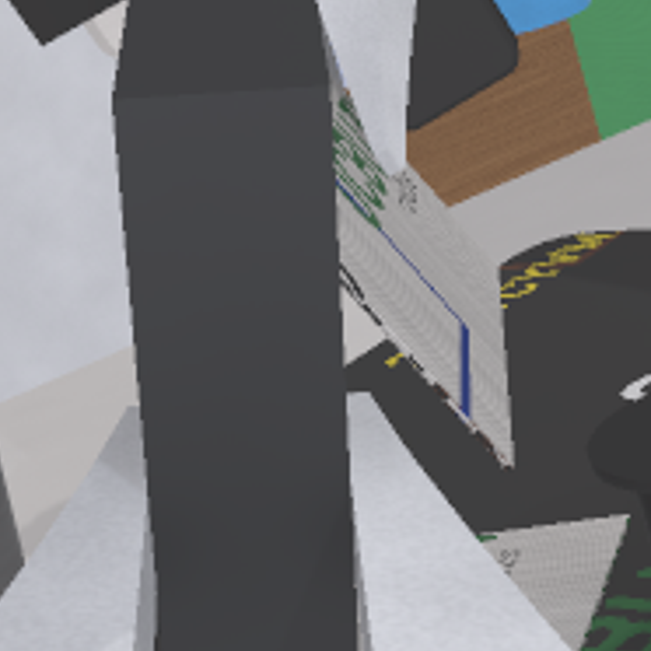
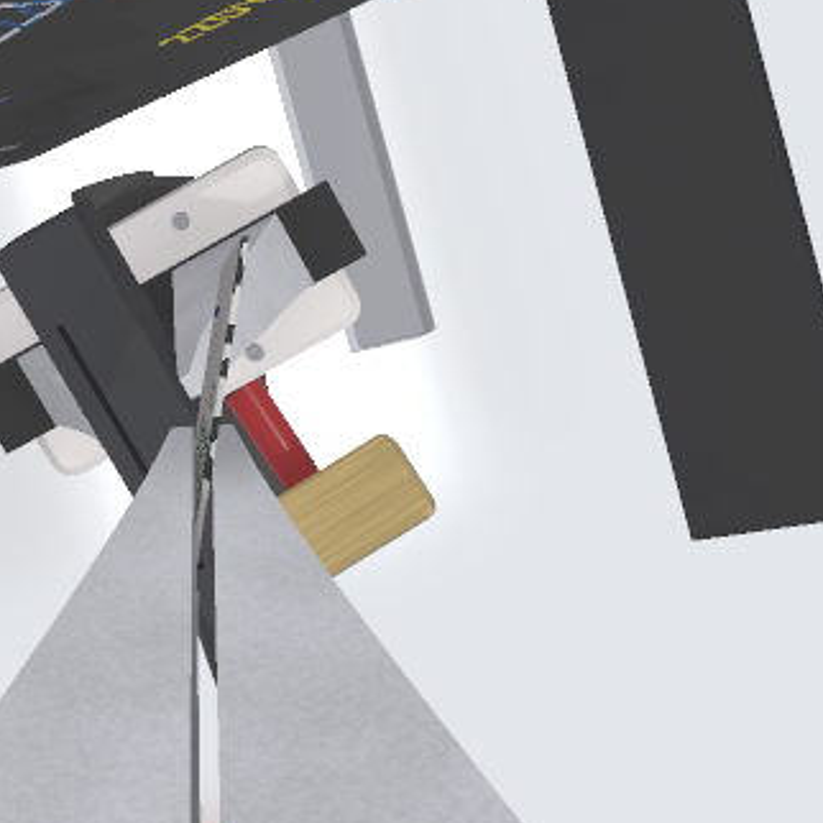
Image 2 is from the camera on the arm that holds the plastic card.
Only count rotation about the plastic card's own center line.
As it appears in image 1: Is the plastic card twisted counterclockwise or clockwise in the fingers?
Counterclockwise
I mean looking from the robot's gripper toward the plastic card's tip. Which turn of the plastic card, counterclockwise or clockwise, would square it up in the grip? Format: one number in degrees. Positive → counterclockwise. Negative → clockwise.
12
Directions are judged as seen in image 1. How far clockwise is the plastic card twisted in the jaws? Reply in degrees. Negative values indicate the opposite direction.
-12
